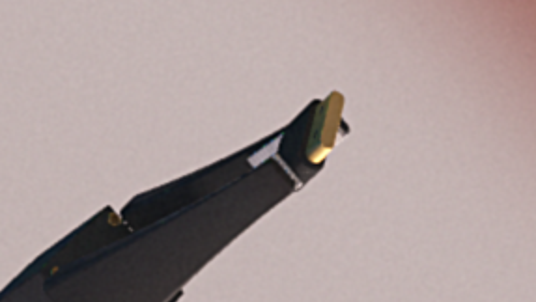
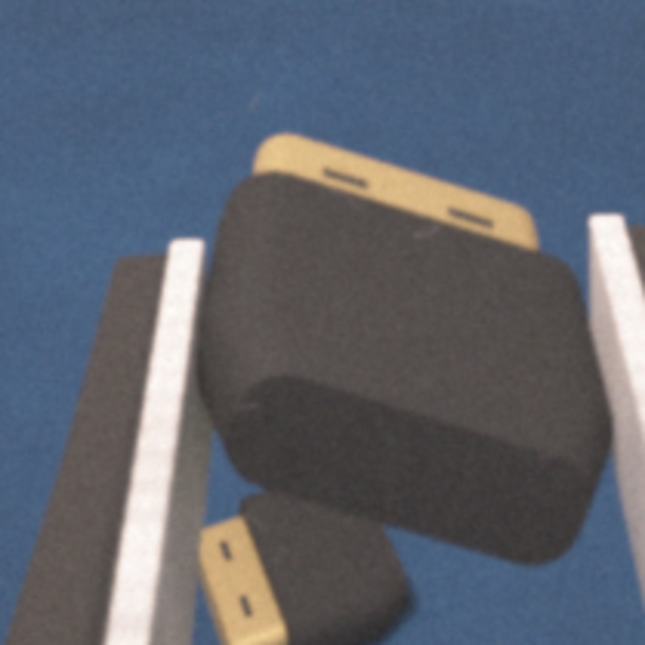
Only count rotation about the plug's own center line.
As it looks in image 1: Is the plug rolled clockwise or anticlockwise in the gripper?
anticlockwise
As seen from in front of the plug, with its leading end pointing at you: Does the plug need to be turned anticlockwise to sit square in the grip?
no
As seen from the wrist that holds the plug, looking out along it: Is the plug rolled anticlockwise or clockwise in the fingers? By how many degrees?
22 degrees clockwise
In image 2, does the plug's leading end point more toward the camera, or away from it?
away
